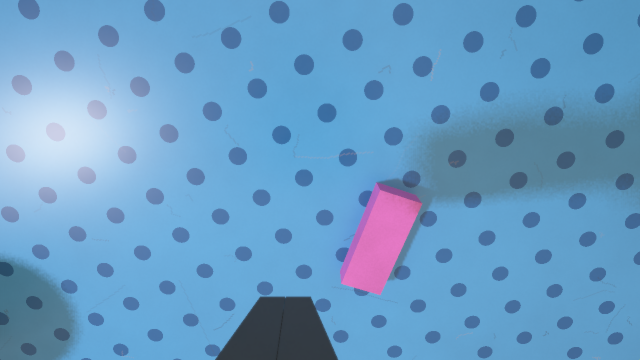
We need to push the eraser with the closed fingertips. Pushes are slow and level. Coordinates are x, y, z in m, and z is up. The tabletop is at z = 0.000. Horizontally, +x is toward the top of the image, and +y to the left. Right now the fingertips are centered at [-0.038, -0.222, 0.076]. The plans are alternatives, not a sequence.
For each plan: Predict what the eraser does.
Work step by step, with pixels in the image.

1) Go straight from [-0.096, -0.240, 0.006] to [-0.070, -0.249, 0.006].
Center of mass: [378, 239]
Path: [335, 321] to [354, 276]
Looking along the push, its line passes 0.004 m left of the center of mass.
That leaves almost no lever to turn it.
Answer: It slides along with almost no turn.

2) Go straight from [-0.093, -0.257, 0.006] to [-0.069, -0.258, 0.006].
Center of mass: [378, 239]
Path: [370, 316] to [374, 275]
The line of the push goes through the center of mass.
That leaves almost no lever to turn it.
Answer: It slides along with almost no turn.
